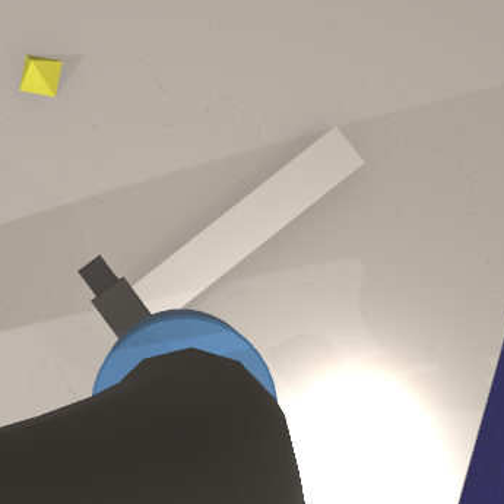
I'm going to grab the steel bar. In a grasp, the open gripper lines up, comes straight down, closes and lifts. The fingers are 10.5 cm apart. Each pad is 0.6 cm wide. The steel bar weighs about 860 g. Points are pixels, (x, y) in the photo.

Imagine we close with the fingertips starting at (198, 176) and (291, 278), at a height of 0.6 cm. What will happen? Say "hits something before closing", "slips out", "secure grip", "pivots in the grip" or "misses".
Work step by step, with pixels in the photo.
Way in: clear.
The fingers overlap it by 1.0 cm from their tips.
Width at the pads: 3.5 cm
Once gripped, the pads press on it head-on.
Weight: about 860 g
Center of mass: (246, 225), 0.1 cm horizontally from the middle of where it's gripped
The pads can hold that.
Answer: secure grip
